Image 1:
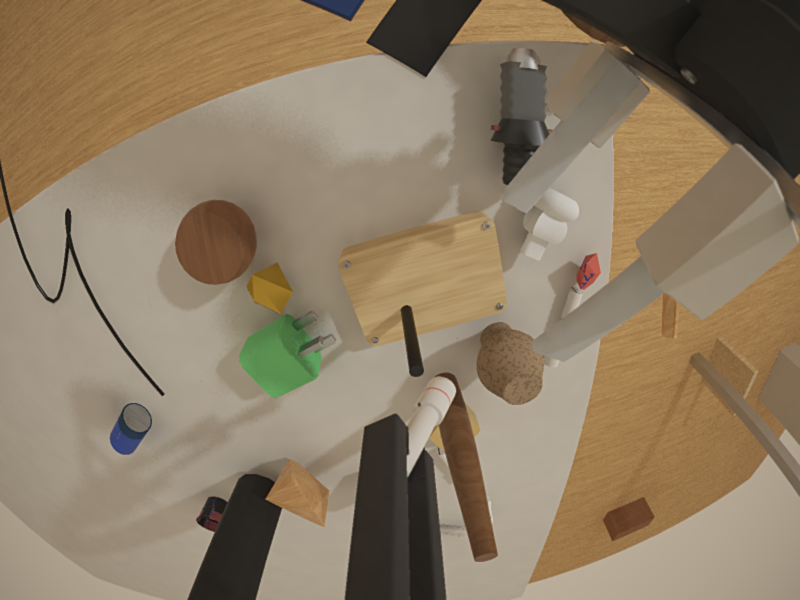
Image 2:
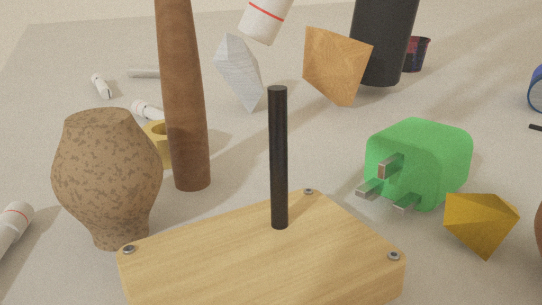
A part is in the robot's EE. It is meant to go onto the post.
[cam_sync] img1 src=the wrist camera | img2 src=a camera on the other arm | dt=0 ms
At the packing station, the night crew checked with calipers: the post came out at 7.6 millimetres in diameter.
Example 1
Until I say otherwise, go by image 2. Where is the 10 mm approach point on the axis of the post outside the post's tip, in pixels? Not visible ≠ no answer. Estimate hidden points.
(276, 61)
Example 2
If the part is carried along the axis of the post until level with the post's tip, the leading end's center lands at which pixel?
(256, 94)
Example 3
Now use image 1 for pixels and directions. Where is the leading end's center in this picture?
(442, 388)
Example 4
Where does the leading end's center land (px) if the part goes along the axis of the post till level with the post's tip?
(435, 361)
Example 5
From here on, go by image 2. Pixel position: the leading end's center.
(254, 37)
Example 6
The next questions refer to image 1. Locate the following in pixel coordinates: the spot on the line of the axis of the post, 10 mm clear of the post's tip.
(418, 384)
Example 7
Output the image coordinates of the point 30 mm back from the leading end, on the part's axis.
(417, 431)
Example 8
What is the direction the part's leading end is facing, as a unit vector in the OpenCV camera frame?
[0.40, -0.37, 0.84]
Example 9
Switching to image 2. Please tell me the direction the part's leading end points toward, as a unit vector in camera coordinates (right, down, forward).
[-0.45, 0.83, 0.32]
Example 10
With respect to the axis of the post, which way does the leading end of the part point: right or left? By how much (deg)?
left, 28°
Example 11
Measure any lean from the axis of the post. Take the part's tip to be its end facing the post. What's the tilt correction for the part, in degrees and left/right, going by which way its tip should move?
28° right
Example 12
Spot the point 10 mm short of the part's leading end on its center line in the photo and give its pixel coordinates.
(267, 9)
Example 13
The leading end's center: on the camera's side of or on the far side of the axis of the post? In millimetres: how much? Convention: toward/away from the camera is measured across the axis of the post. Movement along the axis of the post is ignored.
camera's side, 8.0 mm
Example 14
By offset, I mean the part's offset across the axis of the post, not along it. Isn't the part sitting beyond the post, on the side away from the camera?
No
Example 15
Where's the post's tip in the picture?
(277, 87)
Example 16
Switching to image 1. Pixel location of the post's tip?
(416, 371)
